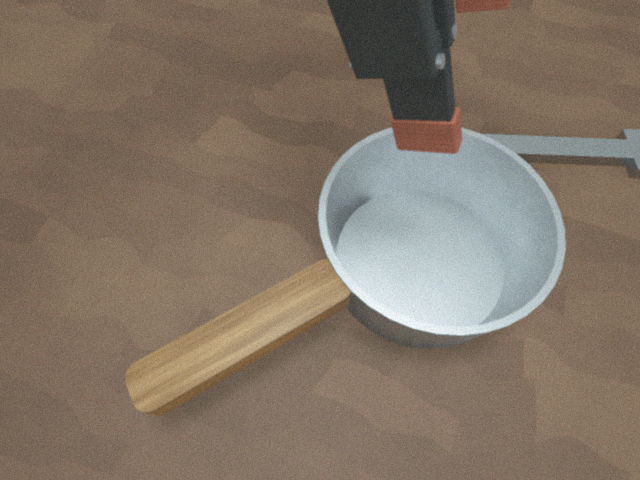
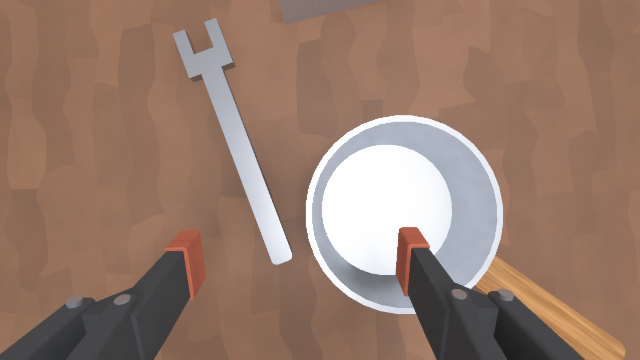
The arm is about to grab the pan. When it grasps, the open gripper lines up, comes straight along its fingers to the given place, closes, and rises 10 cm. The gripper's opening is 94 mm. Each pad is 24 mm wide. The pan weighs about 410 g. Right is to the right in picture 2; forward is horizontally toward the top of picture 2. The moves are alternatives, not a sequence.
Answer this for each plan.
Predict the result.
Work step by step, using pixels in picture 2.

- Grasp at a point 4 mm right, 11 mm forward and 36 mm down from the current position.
Open fingertips: [232, 224] and [388, 222]
Their height above the table: 50 mm
Way in: clear.
The fingers overlap it by 6 mm from their tips.
Width at the pads: 6 mm
Once gripped, the pads press on it about 5° from head-on.
Weight: about 410 g
Center of mass: [400, 216]
That's more twist than the pads can resist.
Answer: It swings in the fingers, since they grip too far from its center of mass.

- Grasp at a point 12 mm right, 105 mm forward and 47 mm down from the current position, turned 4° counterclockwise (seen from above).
Open fingertips: [249, 81] and [394, 69]
Their height above the table: 40 mm
Way in: clear.
Between the pads: nothing. They close 15 mm to the side of it.
Answer: The fingers miss it, and close on air.
